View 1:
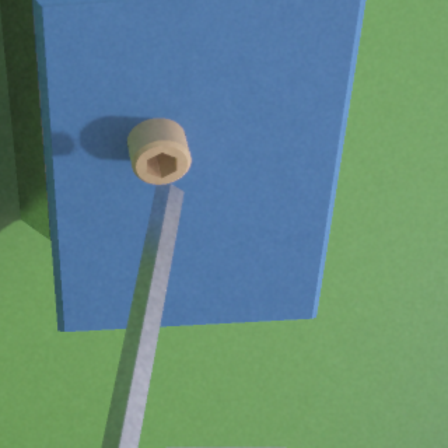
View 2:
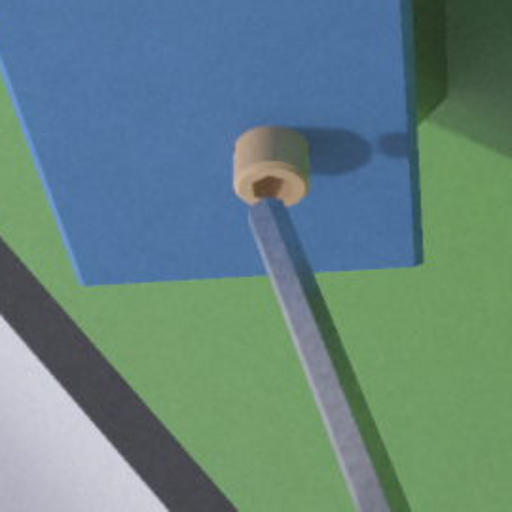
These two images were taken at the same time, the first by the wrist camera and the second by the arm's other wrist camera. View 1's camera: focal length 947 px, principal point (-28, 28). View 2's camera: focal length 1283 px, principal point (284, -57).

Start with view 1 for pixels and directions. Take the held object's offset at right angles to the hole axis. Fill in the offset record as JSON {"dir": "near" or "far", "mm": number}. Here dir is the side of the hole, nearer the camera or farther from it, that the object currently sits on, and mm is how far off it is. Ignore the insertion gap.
{"dir": "far", "mm": 1.2}
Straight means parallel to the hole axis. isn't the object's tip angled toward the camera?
yes
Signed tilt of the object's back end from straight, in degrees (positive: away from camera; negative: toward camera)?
+4°
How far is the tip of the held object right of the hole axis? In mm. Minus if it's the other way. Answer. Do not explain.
0.2
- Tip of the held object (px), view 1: (169, 192)
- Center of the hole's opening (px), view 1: (161, 165)
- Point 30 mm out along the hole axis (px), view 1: (221, 431)
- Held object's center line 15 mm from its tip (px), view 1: (144, 320)
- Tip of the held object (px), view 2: (265, 209)
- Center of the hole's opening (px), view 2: (271, 189)
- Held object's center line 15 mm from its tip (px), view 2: (325, 363)
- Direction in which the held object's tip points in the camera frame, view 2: [-0.29, -0.53, 0.80]
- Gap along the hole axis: 2.8 mm
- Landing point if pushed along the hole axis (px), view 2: (265, 180)
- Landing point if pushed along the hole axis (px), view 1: (165, 173)
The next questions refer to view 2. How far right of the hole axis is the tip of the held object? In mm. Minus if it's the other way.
-0.5
